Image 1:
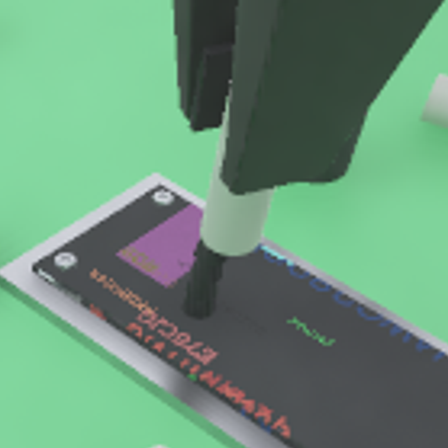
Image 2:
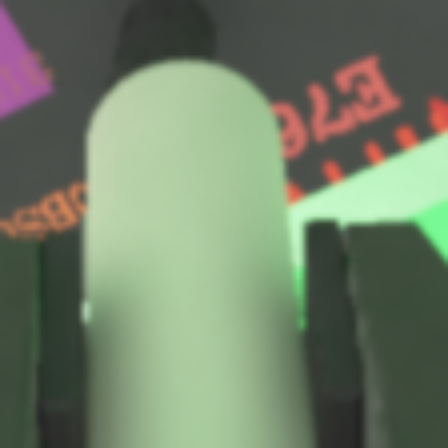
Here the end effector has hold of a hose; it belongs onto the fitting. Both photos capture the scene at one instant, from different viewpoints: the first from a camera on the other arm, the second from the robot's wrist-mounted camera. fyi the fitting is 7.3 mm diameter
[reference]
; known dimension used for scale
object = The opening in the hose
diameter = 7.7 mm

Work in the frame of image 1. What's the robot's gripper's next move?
Swing the hose's tail end 6.4° away from the camera, pivoting on its leading end. Shift the hose 3.1 mm left and 1.3 mm away from the camera. Then guide it straight on.
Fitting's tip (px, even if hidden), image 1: [214, 237]
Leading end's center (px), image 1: [230, 234]
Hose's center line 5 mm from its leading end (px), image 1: [234, 216]
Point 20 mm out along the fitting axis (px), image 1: [233, 156]
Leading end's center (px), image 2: [183, 146]
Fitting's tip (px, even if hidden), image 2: [146, 155]
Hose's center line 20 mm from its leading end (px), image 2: [192, 310]
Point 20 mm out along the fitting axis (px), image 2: [121, 298]
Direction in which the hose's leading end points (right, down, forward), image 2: [0.01, -0.52, 0.86]
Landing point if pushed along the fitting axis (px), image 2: [186, 129]
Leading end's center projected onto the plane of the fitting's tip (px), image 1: [227, 244]
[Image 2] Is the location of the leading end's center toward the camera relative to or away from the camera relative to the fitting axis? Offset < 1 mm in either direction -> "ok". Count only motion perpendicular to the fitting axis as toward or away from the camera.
Toward
